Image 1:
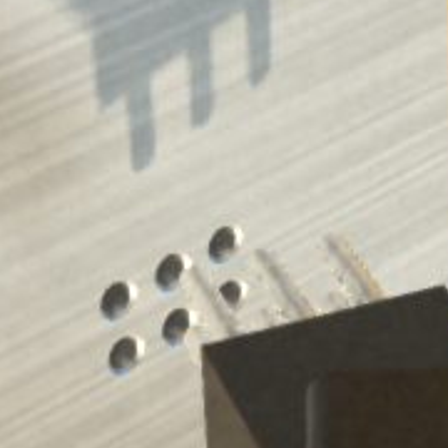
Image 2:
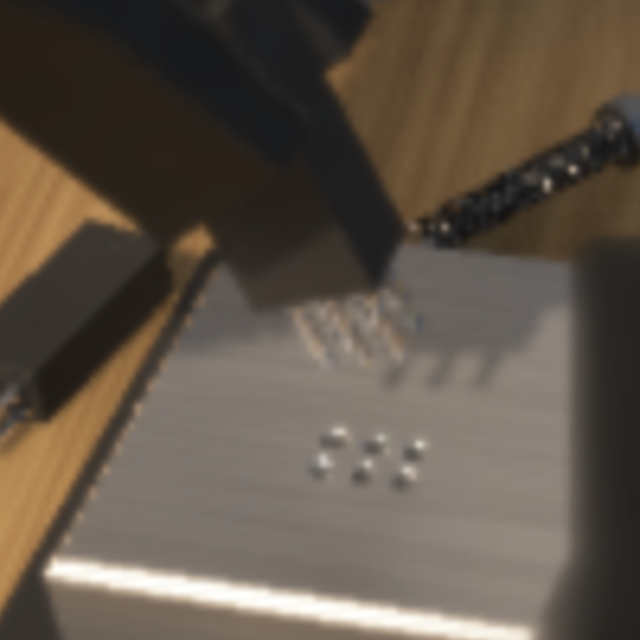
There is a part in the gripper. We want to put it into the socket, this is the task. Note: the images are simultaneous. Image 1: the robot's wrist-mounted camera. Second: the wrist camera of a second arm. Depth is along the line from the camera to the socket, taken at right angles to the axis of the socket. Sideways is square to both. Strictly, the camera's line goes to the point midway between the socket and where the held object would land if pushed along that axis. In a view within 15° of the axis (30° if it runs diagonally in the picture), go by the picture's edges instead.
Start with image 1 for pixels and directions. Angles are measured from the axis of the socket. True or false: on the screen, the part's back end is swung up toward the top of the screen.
False
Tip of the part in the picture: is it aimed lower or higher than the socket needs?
higher
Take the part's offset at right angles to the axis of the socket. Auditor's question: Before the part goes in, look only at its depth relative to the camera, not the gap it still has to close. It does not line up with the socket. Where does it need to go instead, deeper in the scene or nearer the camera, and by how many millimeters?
Deeper in the scene, 4 mm
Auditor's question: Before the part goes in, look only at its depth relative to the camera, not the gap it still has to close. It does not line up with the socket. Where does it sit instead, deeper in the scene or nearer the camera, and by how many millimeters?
Nearer the camera, 4 mm
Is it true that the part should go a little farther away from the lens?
Yes
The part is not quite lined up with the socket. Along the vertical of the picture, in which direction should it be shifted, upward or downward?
Downward
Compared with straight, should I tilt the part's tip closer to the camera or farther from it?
Closer to the camera.
